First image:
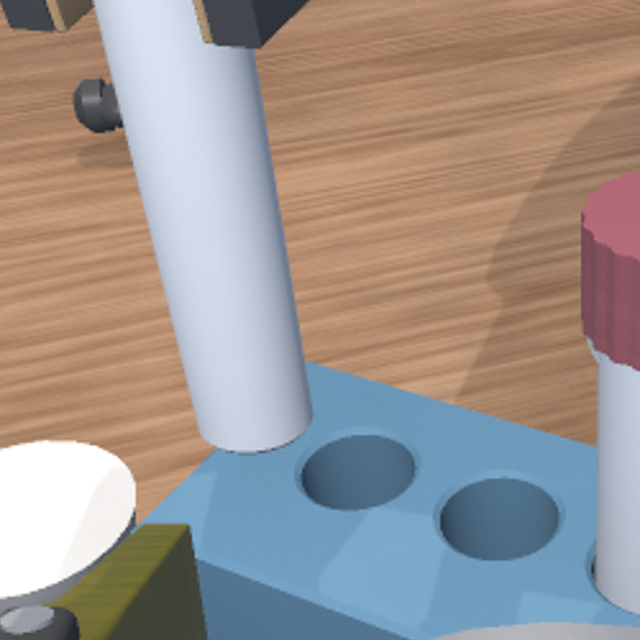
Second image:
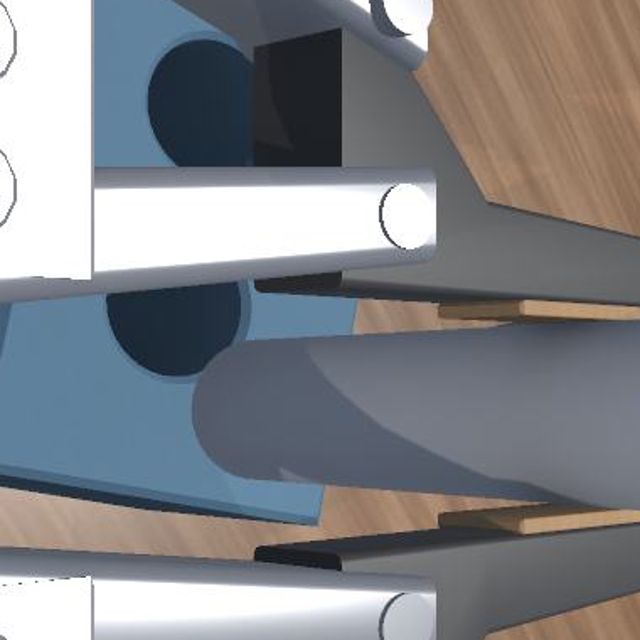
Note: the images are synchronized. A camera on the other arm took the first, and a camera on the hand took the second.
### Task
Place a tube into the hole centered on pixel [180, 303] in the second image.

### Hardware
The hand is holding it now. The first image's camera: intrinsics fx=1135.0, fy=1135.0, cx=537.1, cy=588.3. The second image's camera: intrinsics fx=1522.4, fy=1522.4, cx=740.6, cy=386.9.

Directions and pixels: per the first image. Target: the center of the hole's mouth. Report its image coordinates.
(357, 467)
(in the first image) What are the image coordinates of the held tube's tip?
(257, 424)
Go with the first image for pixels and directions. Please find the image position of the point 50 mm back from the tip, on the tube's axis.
(182, 59)
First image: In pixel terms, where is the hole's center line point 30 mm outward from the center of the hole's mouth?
(324, 293)
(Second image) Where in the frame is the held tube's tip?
(254, 409)
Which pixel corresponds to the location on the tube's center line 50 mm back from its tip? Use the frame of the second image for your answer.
(513, 412)
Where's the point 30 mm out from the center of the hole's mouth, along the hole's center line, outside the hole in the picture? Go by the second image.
(331, 293)
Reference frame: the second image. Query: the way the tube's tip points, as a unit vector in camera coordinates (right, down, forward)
[-0.71, 0.00, 0.71]
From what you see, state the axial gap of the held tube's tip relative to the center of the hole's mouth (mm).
9.2 mm
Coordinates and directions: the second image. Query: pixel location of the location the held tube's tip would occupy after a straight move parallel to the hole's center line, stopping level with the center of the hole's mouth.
(211, 408)
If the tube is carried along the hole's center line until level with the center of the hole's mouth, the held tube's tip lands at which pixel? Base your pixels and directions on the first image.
(270, 472)
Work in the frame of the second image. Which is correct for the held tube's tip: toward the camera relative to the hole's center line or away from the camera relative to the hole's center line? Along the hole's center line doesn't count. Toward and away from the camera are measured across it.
Away
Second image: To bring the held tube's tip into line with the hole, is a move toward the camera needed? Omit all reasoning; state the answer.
Yes
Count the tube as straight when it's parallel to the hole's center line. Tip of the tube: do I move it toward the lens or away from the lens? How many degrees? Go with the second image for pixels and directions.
Toward the lens, 5°
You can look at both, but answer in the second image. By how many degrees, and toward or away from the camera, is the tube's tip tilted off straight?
5 degrees, away from the camera.
